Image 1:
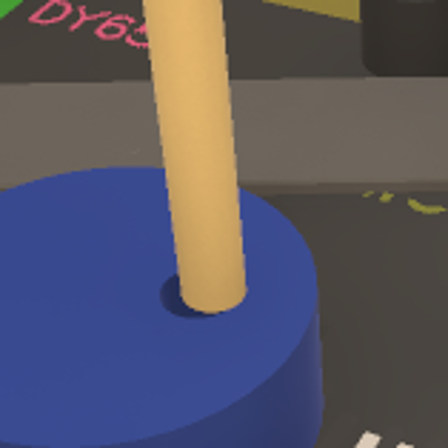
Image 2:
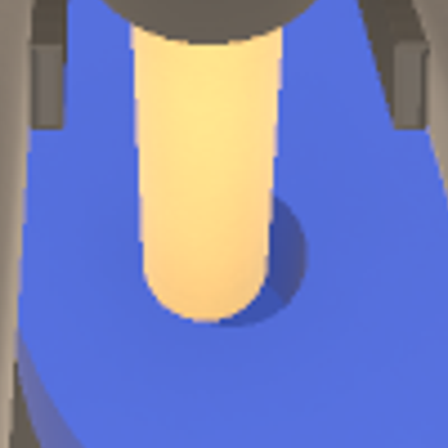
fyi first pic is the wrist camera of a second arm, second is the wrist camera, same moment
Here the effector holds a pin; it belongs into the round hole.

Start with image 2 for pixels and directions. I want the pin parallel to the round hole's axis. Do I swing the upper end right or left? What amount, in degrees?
right, 0.9°
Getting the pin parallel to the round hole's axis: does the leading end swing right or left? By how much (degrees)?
left, 0.9°
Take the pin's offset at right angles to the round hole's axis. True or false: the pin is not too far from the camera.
True
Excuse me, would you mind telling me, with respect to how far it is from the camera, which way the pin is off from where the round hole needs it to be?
Too near the camera
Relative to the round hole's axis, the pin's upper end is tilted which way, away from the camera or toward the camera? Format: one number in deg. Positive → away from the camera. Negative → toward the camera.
0.0
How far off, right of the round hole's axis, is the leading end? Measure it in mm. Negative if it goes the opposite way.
-2.0
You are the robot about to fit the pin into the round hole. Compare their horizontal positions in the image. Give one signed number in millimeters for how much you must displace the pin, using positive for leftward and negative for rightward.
-2.0 mm
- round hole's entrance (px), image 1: (199, 292)
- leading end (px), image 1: (213, 291)
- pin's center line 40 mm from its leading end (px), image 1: (188, 53)
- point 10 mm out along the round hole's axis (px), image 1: (192, 239)
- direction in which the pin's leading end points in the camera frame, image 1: [0.01, 0.67, 0.74]
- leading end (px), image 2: (205, 261)
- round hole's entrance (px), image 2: (230, 253)
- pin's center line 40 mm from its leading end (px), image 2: (207, 59)
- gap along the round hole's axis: 0.2 mm
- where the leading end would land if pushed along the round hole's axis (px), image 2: (205, 261)
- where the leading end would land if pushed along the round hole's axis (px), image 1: (214, 292)
